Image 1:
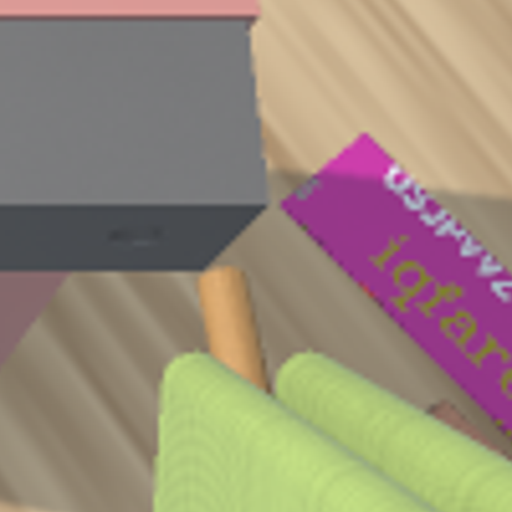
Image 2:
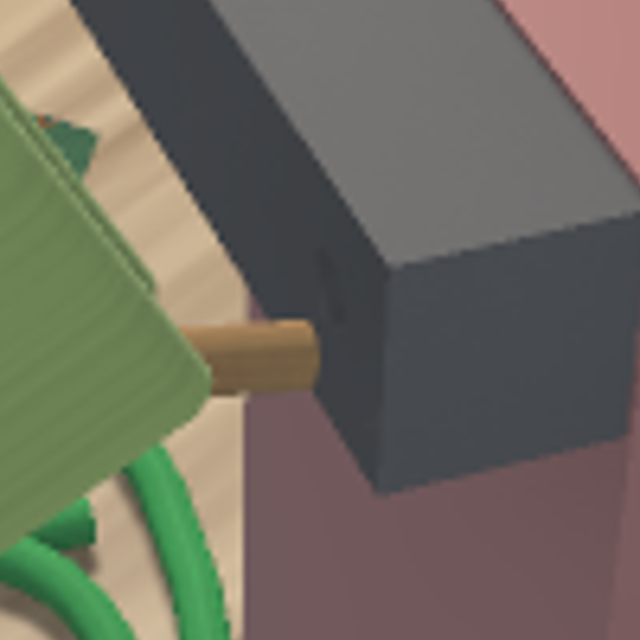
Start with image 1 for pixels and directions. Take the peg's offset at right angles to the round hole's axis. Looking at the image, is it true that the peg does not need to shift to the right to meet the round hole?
Yes

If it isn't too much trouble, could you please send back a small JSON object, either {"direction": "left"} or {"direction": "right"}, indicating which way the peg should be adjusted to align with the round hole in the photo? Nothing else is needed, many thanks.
{"direction": "left"}

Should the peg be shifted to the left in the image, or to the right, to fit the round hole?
It should be shifted to the left.

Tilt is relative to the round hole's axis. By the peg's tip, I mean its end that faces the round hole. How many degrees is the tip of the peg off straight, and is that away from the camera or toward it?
11°, away from the camera

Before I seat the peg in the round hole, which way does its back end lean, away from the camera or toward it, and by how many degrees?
Toward the camera, by 11 degrees.
